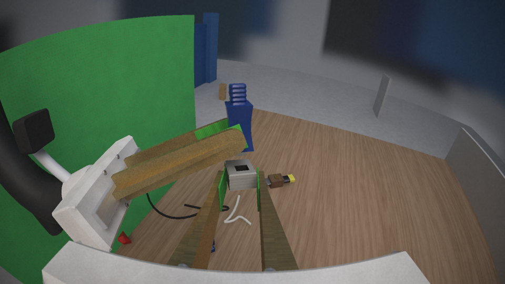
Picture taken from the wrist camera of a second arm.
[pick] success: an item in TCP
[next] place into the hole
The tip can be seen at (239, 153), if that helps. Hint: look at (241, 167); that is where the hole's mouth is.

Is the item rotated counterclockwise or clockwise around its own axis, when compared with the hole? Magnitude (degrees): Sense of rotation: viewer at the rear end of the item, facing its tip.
Can't tell exactly from this view: probably between 26° clockwise and 14° counterclockwise. I'd look again from closer, or from another side.
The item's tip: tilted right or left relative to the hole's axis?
Right
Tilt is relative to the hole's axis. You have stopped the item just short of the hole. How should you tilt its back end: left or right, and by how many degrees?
Right, 2°
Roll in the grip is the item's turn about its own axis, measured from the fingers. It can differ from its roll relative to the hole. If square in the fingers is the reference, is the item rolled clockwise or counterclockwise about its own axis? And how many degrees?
Can't tell exactly from this view: somewhere between 8° clockwise and 33° counterclockwise. I'd look again from closer, or from another side.
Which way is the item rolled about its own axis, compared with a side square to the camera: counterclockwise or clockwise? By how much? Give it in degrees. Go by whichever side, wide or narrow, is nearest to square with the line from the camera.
Unclear from this view: somewhere between 3° clockwise and 37° counterclockwise. I'd look again from closer, or from another side.
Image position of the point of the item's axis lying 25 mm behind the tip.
(238, 127)
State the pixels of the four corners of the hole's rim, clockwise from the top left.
(234, 165), (246, 164), (249, 170), (236, 171)
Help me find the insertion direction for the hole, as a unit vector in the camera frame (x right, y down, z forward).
[-0.01, 0.95, 0.32]
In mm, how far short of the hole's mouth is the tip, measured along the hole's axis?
12.9 mm
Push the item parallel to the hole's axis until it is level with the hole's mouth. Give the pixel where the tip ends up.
(240, 166)
